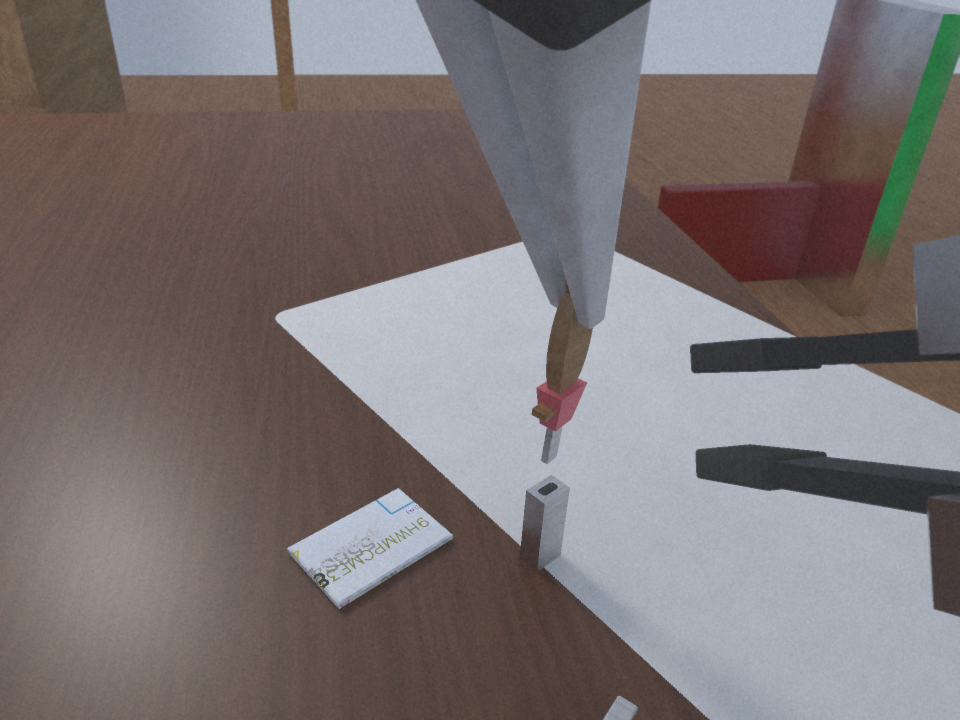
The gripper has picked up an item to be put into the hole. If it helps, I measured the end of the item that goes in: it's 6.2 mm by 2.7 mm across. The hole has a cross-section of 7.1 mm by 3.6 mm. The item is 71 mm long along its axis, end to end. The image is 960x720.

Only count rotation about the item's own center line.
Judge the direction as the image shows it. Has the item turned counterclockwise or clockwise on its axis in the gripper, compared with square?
counterclockwise
